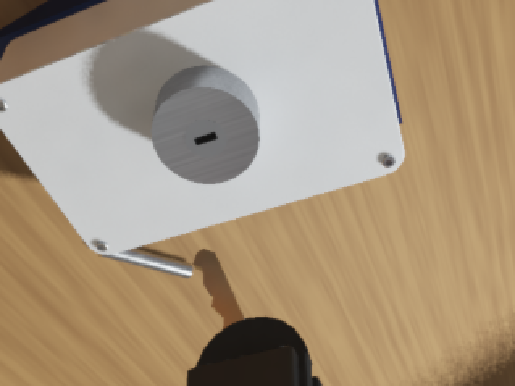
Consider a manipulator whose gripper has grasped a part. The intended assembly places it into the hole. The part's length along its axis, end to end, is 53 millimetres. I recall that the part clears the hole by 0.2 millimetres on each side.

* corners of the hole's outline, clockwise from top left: (193, 138), (214, 131), (218, 138), (196, 145)
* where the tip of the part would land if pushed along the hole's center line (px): (209, 149)
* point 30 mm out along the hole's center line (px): (200, 203)

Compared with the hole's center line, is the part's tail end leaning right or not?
yes

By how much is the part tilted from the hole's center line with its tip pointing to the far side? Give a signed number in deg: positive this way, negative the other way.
0

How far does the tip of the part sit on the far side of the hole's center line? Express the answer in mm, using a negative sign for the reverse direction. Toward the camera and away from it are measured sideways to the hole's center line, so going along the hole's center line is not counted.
3.3

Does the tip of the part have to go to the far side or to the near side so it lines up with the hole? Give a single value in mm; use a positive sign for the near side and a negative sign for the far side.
3.3

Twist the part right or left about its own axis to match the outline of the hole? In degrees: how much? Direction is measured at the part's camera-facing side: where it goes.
right, 1°
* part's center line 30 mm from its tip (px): (239, 340)
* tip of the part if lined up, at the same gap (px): (197, 242)
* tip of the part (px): (201, 252)
